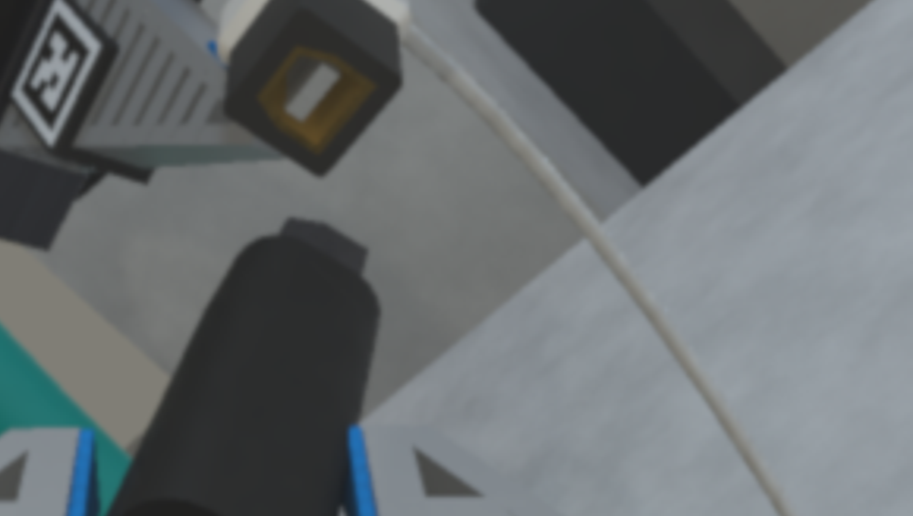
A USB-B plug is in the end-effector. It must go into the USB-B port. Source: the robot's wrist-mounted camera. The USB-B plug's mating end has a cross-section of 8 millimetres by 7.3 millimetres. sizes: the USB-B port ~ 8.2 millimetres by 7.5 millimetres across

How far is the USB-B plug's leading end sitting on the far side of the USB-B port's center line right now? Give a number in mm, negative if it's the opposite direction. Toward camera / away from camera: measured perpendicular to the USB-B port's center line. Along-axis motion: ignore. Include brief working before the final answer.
Tip at (309,263), USB-B port at (312,96)
Gap along the axis ≈ 31.0 mm
Pushed straight in, it lands at (311,96)
Its miss has a component of 0.2 px to the far side
Scale that way ≈ 9.02 px/mm
Offset = 0.2 / 9.02 = 0.0 mm
Answer: 0.0
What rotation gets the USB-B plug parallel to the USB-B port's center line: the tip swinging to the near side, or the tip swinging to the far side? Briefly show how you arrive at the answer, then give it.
Tip at (309,263)
30 mm back along its center line: (251,430)
If it were straight, that would be at (305,501)
The difference has a component of 62.9 px to the near side
At about 10.79 px/mm, that's 62.9 / 10.79 = 5.8 mm
Its back end leans asin(5.8 / 30) = 11° that way, so its tip points to the far side
Answer: Near side
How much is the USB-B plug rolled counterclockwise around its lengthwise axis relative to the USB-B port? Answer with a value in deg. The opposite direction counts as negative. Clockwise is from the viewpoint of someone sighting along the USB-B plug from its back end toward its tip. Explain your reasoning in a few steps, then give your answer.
Across its tip, its midline runs from (272,241) to (344,284)
Matched to the USB-B port, that would run from (275,237) to (341,289)
So it's rolled about 8° counterclockwise
Answer: 8
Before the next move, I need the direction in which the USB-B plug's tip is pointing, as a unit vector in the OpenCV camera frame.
[0.17, -0.52, 0.84]
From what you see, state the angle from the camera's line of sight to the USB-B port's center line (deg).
27°
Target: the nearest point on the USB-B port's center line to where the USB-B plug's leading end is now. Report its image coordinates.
(309,263)
